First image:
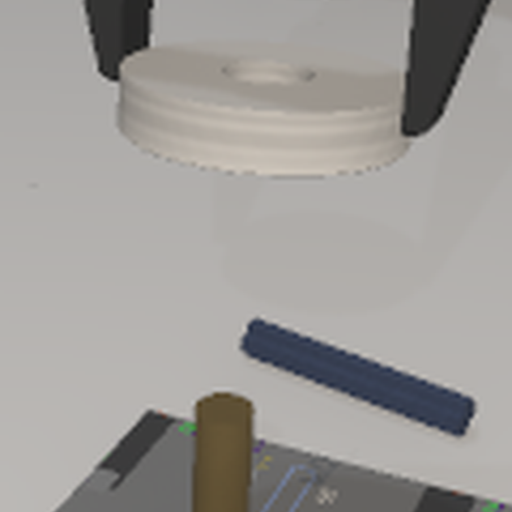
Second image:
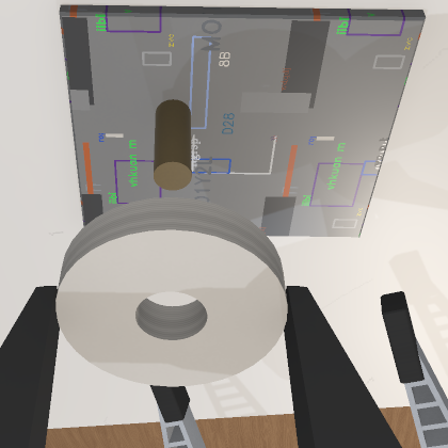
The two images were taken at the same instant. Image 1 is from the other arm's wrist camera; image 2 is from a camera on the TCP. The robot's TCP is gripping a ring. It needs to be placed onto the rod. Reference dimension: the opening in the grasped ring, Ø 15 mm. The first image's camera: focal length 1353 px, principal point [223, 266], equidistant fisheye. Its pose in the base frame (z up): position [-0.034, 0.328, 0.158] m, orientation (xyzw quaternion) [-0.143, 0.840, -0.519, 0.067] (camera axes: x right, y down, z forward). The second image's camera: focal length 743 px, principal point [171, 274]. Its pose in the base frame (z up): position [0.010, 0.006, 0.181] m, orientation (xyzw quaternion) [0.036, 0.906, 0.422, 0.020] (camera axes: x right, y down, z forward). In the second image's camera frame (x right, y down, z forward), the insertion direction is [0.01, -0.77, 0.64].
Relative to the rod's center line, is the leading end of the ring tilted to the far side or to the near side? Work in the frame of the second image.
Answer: Far side
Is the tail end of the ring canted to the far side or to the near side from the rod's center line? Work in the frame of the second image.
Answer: Near side
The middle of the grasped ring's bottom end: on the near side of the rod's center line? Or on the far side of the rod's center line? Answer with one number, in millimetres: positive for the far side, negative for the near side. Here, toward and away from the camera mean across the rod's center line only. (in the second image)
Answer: -12
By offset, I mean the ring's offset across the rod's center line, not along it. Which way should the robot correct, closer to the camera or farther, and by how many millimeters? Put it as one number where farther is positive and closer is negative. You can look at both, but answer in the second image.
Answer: +12 mm
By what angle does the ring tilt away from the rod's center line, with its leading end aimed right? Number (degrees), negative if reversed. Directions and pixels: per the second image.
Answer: 1
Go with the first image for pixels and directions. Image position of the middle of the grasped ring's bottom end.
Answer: [264, 131]
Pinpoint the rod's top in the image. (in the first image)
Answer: [224, 408]
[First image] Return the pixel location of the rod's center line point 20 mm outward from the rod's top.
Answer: [229, 306]
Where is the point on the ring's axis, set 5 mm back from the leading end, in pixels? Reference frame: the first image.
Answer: [266, 101]
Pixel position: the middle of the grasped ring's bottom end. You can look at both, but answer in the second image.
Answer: [172, 282]
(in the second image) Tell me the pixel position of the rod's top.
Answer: [172, 176]
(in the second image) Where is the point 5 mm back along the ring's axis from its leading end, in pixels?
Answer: [171, 299]
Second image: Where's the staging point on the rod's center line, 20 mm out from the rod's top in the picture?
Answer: [172, 230]
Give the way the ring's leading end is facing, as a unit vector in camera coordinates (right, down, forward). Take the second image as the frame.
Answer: [0.02, -0.70, 0.71]
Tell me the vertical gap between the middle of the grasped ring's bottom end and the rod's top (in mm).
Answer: 47 mm
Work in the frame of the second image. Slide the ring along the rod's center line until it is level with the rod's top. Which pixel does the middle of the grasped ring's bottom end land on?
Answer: [173, 142]
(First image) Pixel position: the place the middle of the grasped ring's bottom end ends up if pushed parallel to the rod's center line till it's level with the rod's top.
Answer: [251, 376]
